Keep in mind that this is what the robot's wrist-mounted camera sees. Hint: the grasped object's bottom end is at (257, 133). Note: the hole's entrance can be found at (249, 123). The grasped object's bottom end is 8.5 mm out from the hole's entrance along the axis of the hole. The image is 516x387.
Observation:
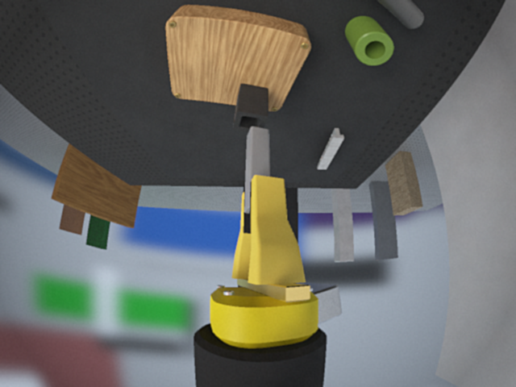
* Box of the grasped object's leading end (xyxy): [246, 125, 269, 140]
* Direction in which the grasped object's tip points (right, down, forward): [0.01, -0.92, 0.39]
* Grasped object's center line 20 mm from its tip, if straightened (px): (256, 156)
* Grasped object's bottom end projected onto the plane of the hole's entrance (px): (258, 124)

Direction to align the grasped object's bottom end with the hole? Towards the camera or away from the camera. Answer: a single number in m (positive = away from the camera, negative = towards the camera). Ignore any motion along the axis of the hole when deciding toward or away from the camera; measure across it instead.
-0.001

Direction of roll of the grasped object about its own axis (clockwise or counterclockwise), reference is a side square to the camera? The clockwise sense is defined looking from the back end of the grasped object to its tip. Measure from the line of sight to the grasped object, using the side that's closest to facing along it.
Clockwise
